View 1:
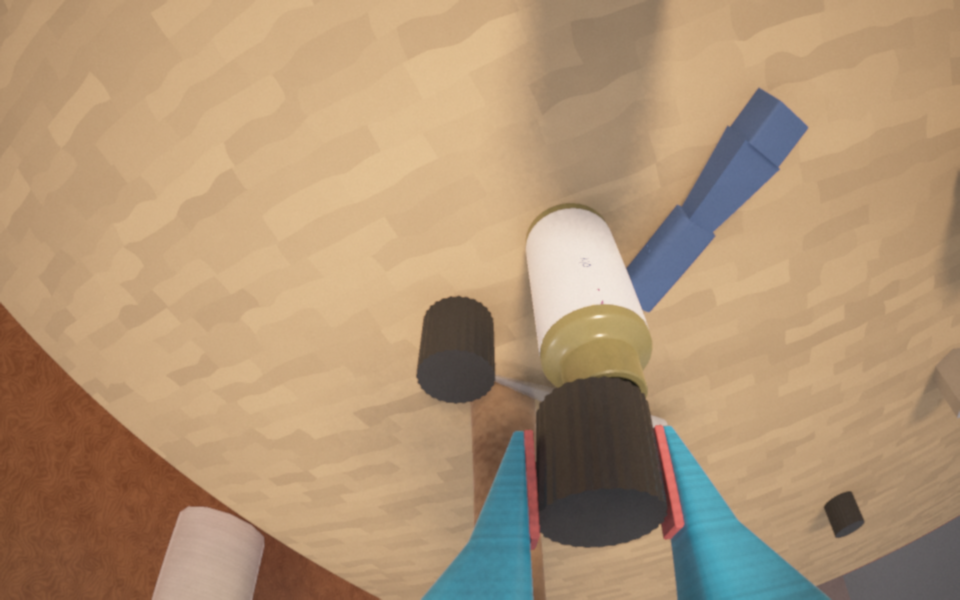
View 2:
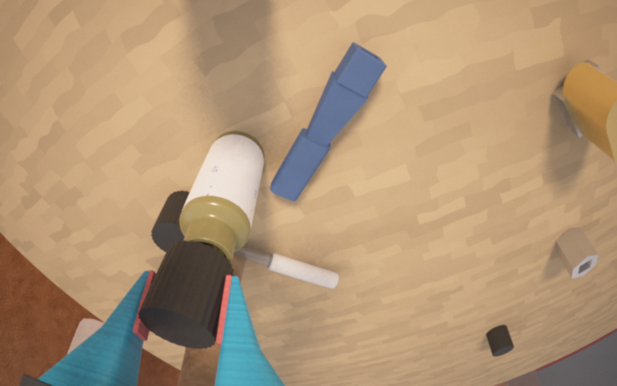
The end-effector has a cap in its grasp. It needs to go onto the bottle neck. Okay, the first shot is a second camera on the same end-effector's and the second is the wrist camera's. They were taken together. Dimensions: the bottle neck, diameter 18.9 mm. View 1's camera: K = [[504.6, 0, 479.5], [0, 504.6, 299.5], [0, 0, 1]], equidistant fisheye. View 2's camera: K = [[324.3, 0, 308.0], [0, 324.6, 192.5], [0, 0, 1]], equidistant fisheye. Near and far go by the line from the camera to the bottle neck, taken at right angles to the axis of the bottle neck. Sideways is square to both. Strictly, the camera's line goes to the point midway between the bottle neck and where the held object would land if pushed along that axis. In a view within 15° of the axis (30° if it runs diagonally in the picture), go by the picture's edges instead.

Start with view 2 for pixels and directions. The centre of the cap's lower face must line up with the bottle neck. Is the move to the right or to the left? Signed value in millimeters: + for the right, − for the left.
1.3

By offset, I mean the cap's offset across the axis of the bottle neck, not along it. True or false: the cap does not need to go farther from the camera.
True

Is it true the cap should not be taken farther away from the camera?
Yes

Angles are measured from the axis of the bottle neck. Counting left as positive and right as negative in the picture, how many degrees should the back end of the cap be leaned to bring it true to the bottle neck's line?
-4°

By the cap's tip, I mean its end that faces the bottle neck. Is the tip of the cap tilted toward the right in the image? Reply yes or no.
yes
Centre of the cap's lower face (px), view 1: (592, 415)
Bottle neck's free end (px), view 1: (607, 399)
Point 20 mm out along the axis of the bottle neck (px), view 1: (624, 474)
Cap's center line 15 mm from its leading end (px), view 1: (597, 470)
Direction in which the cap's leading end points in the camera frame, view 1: [0.08, -0.61, 0.79]
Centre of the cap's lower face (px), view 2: (199, 265)
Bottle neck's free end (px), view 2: (205, 256)
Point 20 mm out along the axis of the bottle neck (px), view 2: (193, 303)
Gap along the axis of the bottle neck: 1.1 mm
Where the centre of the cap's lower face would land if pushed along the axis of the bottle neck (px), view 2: (200, 263)
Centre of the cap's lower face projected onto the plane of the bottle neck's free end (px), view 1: (592, 411)

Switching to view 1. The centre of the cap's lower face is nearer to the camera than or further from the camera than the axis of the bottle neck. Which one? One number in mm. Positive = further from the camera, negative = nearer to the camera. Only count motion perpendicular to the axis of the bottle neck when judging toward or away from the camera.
2.8

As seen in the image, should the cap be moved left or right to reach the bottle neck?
Right

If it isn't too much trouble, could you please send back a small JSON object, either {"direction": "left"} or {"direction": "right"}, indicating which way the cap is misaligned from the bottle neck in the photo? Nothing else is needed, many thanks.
{"direction": "left"}
